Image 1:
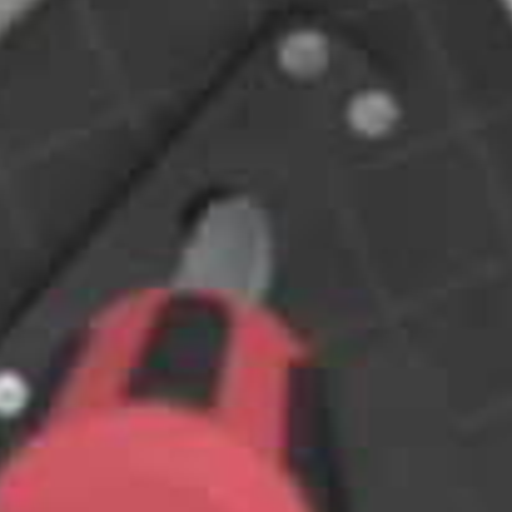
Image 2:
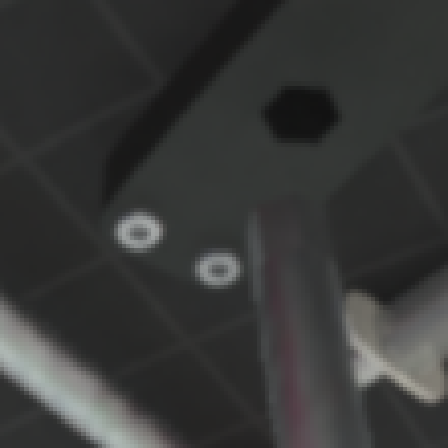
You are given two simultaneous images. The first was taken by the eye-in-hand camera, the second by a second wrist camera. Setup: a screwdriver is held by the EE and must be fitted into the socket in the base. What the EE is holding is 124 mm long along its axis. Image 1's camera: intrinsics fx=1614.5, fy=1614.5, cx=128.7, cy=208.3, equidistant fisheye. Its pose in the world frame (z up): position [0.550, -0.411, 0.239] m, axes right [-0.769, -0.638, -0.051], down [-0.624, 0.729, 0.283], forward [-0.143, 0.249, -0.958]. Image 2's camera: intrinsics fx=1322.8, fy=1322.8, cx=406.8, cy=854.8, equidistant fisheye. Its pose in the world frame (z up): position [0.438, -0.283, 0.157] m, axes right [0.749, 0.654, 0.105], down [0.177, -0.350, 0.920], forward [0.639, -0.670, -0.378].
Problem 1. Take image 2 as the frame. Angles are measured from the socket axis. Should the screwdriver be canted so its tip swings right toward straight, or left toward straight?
Right
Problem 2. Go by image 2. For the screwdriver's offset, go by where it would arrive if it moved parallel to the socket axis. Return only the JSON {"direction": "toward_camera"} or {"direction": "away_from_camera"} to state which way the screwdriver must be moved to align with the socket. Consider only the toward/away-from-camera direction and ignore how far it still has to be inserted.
{"direction": "toward_camera"}
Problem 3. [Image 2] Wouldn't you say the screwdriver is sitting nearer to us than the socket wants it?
No
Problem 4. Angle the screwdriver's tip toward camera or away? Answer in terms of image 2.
away
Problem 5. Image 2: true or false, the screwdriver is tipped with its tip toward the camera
true
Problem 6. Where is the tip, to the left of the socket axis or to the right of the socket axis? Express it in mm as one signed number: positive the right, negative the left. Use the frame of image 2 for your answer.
-3.0
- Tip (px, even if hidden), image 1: x=235, y=229
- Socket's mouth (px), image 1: x=213, y=218
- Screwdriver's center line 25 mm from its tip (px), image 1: x=225, y=267
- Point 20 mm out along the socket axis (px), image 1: x=213, y=261
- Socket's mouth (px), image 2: x=301, y=114
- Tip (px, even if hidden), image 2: x=285, y=217
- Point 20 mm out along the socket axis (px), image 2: x=310, y=209
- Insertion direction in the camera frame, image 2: [-0.10, -0.92, 0.38]
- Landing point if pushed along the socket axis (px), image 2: x=279, y=138
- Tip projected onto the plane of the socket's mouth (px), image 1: x=234, y=195
